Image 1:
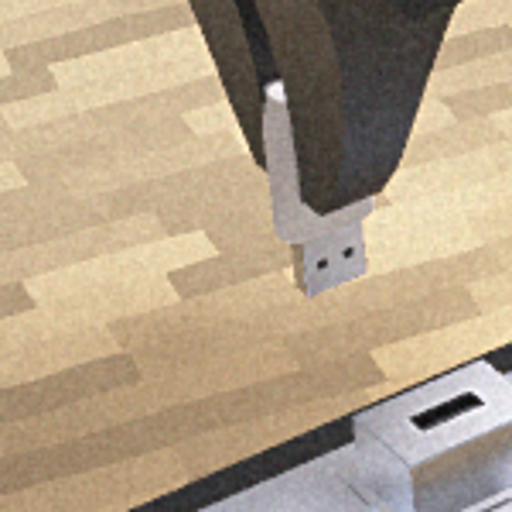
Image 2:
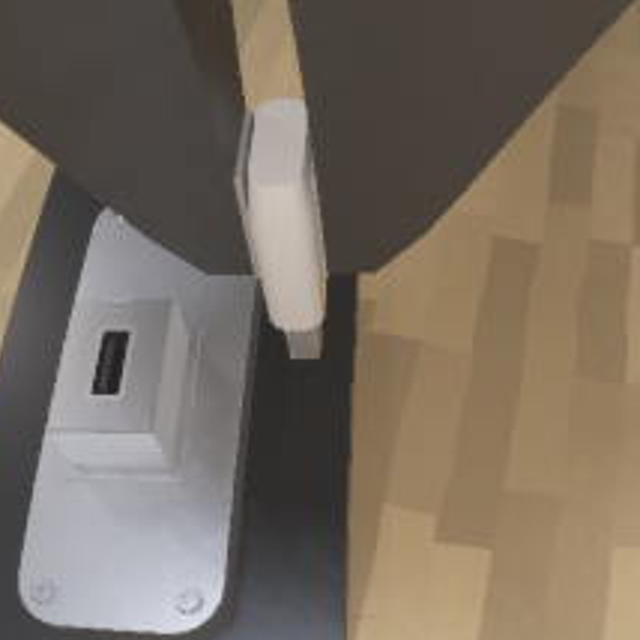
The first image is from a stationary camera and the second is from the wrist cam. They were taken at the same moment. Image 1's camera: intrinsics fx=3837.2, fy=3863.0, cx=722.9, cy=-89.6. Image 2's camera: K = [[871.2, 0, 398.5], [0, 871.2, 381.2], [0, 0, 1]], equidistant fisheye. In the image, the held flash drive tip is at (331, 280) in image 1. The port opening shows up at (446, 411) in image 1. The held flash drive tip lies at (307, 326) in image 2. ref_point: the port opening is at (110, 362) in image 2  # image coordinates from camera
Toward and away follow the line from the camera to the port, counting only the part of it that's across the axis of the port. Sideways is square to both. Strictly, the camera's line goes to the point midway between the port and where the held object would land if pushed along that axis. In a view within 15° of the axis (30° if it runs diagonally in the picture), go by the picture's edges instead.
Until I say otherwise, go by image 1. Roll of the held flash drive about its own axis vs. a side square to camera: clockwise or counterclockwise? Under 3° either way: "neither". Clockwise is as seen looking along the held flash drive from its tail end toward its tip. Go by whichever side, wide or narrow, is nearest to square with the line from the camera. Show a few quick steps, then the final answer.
Across its tip, its midline runs from (301, 293) to (361, 268)
Square to the camera, that would run from (296, 285) to (366, 276)
So it's rolled about 28° counterclockwise
Answer: Counterclockwise

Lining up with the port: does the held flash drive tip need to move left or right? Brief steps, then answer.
Tip at (331, 280), port at (446, 411)
Gap along the axis ≈ 8.7 mm
Pushed straight in, it lands at (336, 323)
Its miss has a component of 100.7 px left
Scale that way ≈ 5.95 px/mm
Offset = 100.7 / 5.95 = 16.9 mm
Answer: Right

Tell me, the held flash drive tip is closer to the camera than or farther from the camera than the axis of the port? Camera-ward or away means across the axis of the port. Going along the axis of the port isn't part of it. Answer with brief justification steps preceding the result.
Image 1: tip at (331, 280), port at (446, 411)
Image 2: tip at (307, 326), port at (110, 362)
Let g be the gap along the axis, d the offset away from image 1's camera, and s the offset to the right in image 1
s ≈ -16.9 mm
In image 1 it looks 24.0 mm out along the axis: 0.81 g + 0.58 d + 0.01 s = 24.0
In image 2 it looks -9.5 mm out along the axis: 0.58 g - 0.72 d - 0.38 s = -9.5
Solving: g = 8.9 mm, d = 29.3 mm
Answer: Farther
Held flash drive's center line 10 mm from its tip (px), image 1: (326, 231)
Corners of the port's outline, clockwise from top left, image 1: (407, 418), (470, 390), (486, 404), (422, 432)
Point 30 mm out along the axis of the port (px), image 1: (432, 259)
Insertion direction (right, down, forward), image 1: [0.04, 0.88, 0.48]
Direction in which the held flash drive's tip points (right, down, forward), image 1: [0.04, 0.88, 0.48]
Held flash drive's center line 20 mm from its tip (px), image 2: (294, 244)
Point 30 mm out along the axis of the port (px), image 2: (52, 250)
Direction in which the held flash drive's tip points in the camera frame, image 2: [0.00, 0.49, 0.87]
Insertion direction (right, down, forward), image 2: [0.00, 0.49, 0.87]
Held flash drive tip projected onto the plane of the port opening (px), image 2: (312, 356)
